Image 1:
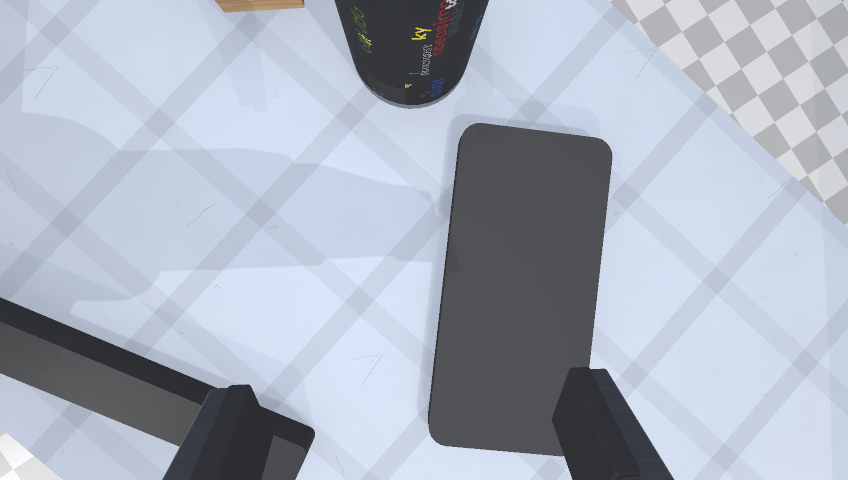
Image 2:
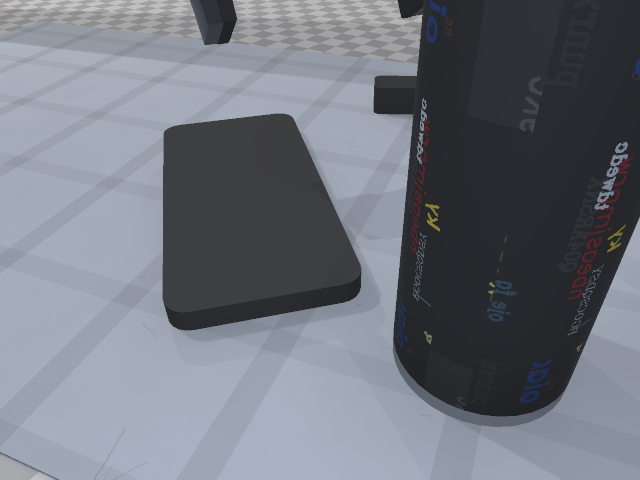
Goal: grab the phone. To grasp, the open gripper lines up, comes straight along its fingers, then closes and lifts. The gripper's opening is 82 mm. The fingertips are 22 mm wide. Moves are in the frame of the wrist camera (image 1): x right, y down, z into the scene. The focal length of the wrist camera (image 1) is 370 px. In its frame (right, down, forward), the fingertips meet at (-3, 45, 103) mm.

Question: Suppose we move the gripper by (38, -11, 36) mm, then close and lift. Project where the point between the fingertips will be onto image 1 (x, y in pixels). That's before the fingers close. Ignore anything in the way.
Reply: (519, 331)

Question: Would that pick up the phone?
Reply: No.

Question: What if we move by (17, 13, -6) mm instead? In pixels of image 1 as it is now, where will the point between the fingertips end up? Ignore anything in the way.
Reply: (478, 463)
